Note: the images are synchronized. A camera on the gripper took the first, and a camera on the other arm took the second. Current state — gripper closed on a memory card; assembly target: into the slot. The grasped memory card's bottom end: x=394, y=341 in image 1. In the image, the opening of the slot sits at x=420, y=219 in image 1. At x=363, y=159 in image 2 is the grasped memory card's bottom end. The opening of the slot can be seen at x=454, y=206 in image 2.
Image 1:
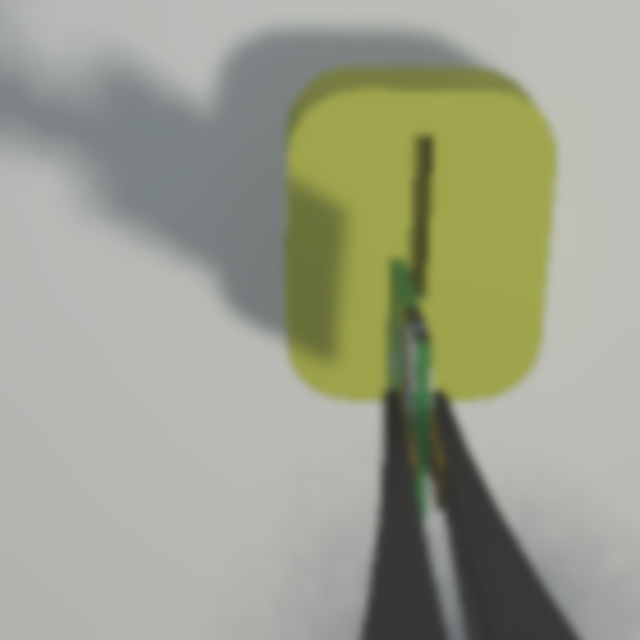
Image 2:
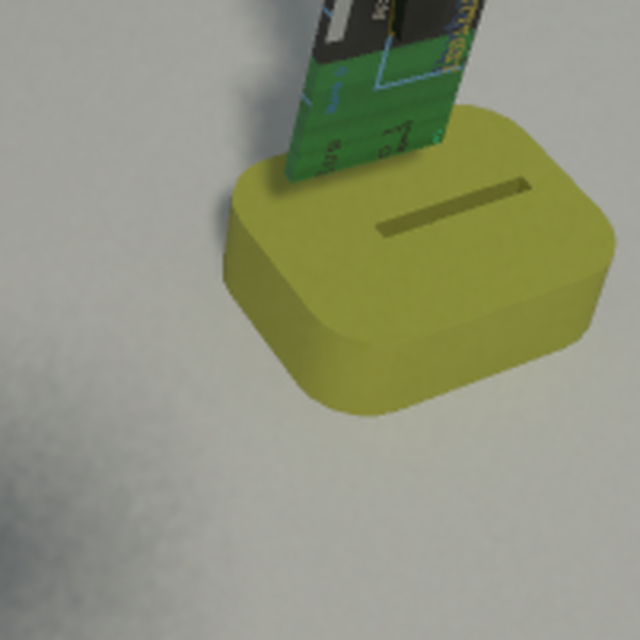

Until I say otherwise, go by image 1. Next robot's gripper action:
Swing the memory card's tail end 4° further from the camera, pivoting on its leading end. Shift the memory card 0.0078 m to the right and 0.0123 m nearer to the camera. Then guide it straight in.
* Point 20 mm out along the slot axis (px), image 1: x=437, y=272
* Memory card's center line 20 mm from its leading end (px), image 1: x=409, y=399
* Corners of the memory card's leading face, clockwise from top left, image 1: x=388, y=257, x=404, y=257, x=399, y=421, x=384, y=421
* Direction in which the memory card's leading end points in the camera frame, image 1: [-0.04, -0.28, 0.96]
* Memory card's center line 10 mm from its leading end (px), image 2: x=379, y=100
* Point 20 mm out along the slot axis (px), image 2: x=482, y=95
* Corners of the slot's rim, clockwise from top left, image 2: x=373, y=225, x=521, y=176, x=533, y=188, x=384, y=238
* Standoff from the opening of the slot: 0.0104 m
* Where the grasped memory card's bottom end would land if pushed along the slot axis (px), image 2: x=352, y=215
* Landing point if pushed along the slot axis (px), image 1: x=387, y=310
